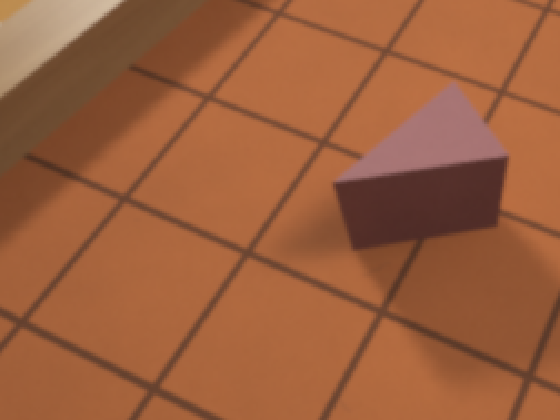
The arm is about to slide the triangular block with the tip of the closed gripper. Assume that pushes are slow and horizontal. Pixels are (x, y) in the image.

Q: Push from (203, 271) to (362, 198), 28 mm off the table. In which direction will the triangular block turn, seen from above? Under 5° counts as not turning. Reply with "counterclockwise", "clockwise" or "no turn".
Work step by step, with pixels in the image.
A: In the image, it goes mostly right.
The center of mass is at (434, 178). Projected to the push's height, it's at (433, 165).
The push's line passes through the center of mass.
Pushing right, through the center of mass, slides it with almost no turn.
Answer: no turn
